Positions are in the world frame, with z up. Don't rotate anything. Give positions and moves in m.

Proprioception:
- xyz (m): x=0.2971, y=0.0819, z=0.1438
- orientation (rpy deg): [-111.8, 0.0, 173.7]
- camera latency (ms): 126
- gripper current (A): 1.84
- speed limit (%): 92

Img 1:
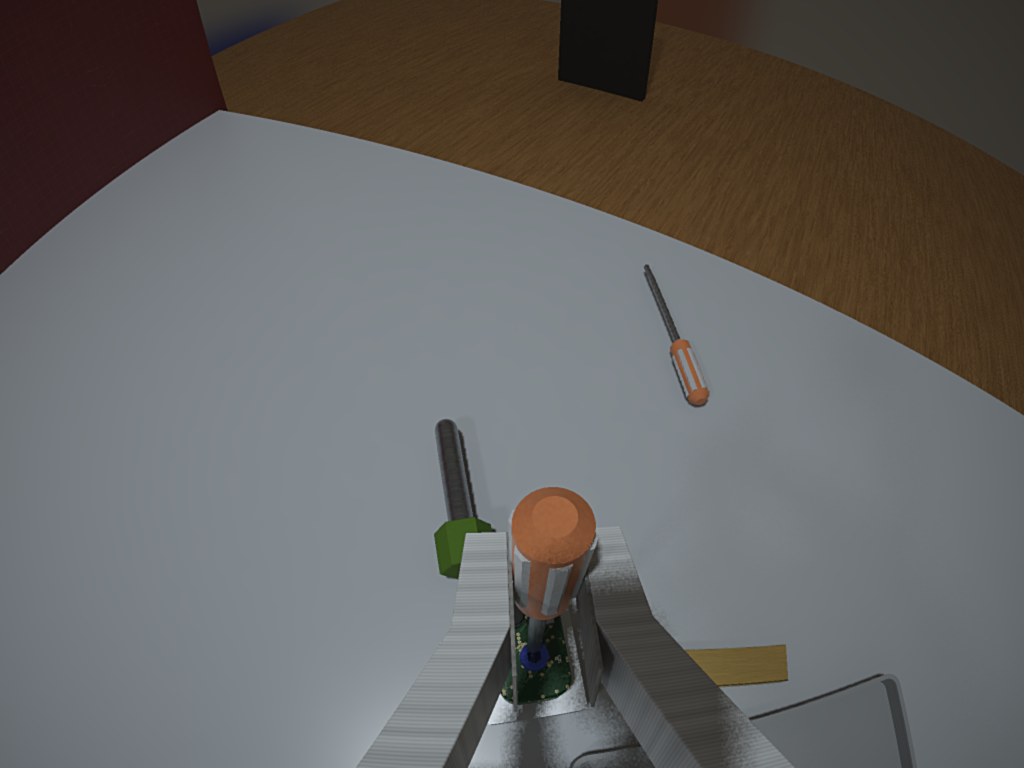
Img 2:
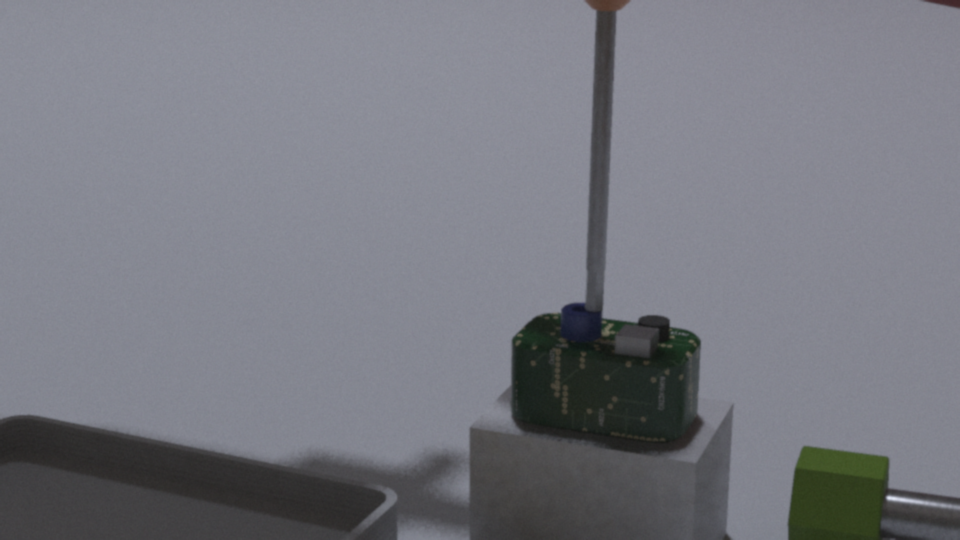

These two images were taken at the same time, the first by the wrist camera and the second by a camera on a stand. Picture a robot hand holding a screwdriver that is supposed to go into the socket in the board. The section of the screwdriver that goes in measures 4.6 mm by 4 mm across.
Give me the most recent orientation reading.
[-111.8, 0.0, 173.7]
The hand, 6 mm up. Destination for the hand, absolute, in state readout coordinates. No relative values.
x=0.2971, y=0.0819, z=0.1498
